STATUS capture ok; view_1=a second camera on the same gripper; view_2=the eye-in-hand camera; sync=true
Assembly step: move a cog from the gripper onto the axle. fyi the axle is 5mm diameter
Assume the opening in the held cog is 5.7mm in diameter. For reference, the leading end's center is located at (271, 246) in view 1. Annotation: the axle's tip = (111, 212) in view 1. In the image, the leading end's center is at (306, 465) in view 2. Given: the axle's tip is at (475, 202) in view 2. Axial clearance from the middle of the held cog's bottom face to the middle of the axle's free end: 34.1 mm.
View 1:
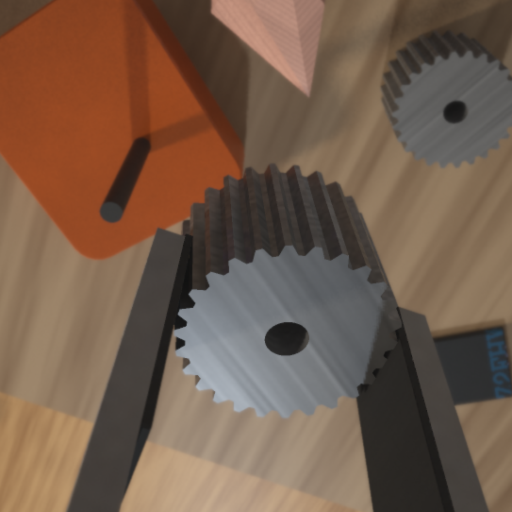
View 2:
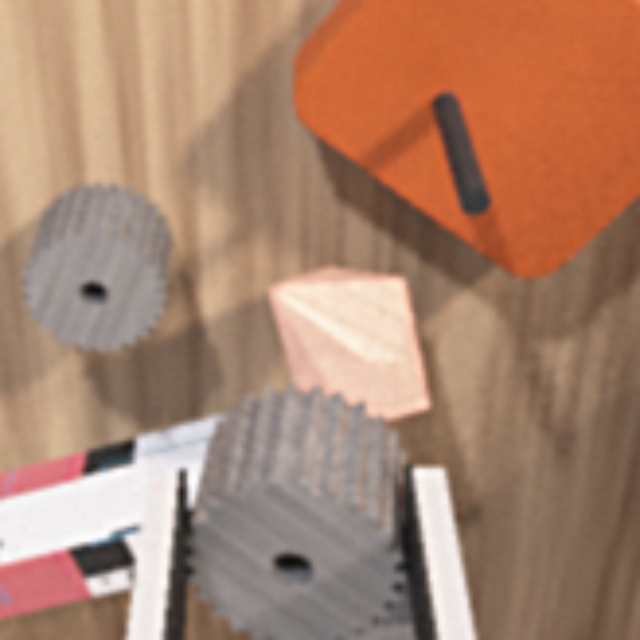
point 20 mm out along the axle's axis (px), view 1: (87, 262)
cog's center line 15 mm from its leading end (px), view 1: (282, 310)
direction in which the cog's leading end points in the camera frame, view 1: [0.01, -0.51, 0.86]
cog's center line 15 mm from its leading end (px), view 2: (296, 538)
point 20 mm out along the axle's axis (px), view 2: (495, 270)
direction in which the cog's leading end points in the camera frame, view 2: [0.16, -0.47, 0.87]
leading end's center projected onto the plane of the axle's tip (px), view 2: (300, 328)
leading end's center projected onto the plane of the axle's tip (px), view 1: (272, 158)

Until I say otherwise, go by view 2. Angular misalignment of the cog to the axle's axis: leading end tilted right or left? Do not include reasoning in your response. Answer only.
right

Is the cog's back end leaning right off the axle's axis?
no

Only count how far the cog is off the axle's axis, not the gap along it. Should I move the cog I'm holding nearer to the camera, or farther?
I should move it nearer.

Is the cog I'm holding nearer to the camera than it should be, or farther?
It's farther than it should be.

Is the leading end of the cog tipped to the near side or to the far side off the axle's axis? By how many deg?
3 degrees to the far side

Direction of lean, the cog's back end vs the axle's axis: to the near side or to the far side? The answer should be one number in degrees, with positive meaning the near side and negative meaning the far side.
+3

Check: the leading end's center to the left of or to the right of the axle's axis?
left

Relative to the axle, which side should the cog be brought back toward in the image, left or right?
Right
